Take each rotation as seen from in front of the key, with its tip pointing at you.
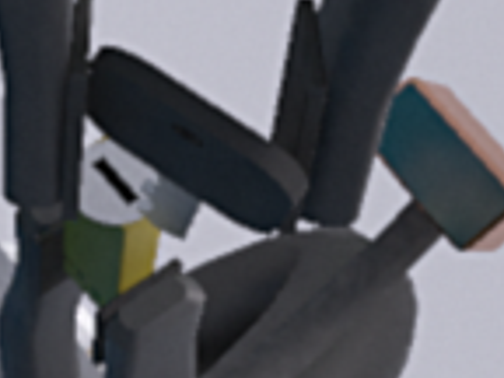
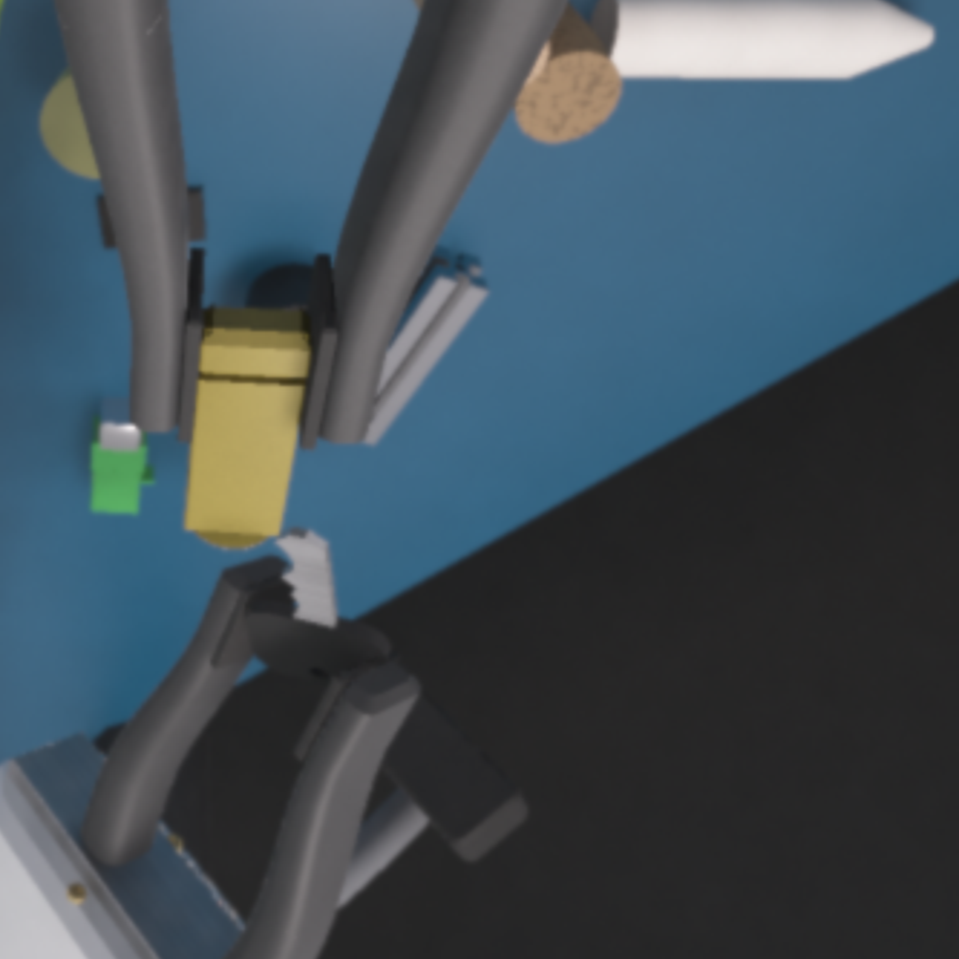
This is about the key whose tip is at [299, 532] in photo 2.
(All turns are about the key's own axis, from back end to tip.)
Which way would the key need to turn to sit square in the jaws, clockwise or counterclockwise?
Clockwise
